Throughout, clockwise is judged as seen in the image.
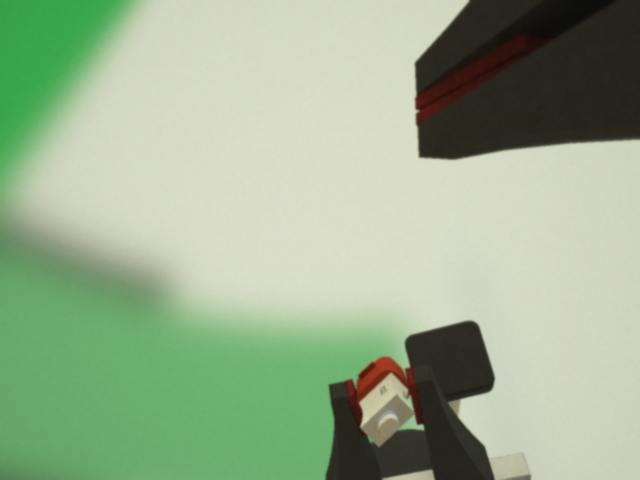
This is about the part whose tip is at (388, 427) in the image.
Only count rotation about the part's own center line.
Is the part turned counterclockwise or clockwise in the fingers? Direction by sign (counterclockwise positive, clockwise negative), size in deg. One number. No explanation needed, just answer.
32
